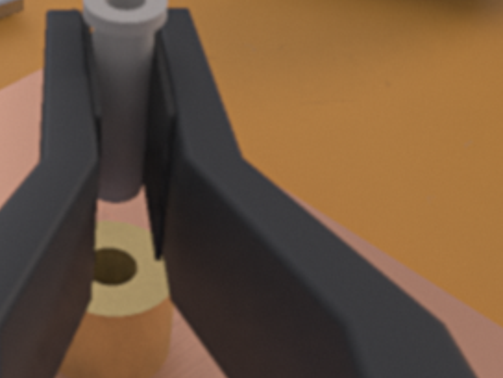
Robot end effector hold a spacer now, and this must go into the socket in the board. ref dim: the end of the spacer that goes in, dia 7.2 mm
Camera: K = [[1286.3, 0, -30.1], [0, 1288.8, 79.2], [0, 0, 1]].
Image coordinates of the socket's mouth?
(110,266)

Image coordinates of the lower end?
(113,184)

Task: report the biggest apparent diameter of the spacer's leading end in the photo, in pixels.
56

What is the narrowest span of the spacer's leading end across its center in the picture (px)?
36

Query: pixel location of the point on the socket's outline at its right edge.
(137,268)

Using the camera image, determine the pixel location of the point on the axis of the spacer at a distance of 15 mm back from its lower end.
(119,92)

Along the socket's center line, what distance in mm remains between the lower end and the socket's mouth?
20.5 mm

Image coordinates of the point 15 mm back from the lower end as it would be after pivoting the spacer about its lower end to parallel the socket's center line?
(119,92)

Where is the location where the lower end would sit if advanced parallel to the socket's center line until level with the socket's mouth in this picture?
(107,296)

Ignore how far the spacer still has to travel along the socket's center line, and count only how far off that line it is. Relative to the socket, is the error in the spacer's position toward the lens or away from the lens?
Toward the lens

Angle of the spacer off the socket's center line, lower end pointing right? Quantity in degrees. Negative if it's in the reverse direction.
0
